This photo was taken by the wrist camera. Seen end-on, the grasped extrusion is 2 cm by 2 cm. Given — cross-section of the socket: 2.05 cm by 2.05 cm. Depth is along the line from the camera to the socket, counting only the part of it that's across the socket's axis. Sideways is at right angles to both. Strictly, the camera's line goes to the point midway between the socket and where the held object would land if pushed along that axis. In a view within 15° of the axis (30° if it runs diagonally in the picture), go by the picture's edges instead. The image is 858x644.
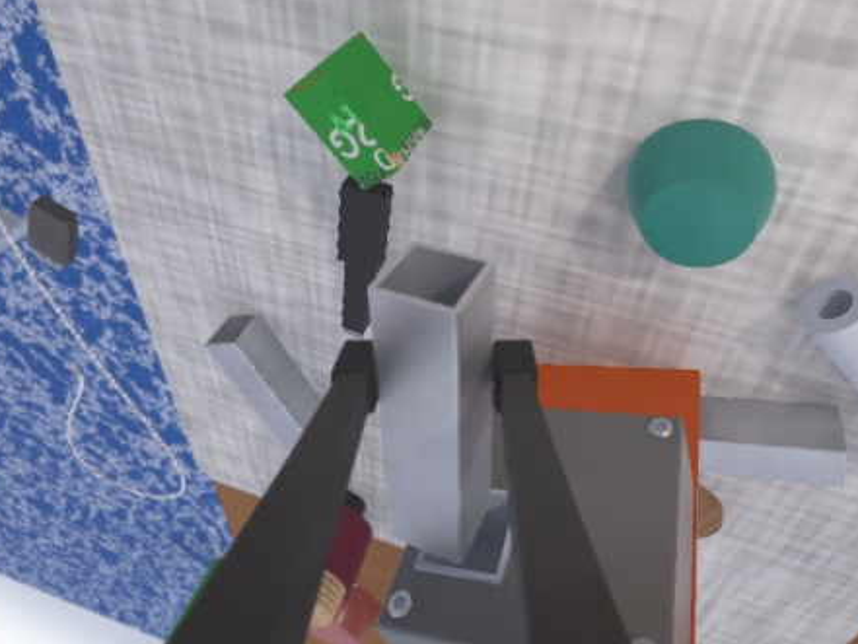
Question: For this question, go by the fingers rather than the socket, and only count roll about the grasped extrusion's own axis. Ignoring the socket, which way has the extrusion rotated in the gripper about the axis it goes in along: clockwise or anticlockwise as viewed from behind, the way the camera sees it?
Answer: clockwise
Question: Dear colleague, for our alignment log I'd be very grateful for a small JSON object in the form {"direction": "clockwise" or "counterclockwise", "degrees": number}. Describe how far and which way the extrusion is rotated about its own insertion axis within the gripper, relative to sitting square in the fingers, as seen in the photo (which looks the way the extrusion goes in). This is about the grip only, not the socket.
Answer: {"direction": "clockwise", "degrees": 23}
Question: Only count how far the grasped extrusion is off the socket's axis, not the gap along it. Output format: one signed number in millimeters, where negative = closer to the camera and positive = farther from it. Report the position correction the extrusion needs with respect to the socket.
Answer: -4.4
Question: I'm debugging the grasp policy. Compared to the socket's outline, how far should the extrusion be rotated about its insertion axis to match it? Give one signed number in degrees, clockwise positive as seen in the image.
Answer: -5°
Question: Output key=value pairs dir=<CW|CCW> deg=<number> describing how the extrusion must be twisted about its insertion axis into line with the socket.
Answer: dir=CCW deg=5
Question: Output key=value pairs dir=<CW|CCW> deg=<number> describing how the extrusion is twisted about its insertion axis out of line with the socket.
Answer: dir=CW deg=5
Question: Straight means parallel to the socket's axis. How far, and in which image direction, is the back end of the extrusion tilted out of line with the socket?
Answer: 15° to the right
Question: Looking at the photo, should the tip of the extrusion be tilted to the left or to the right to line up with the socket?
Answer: To the right.
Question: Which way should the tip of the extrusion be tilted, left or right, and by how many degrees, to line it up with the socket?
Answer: Right, 15 degrees
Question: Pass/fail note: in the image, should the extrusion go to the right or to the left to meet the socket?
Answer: To the right
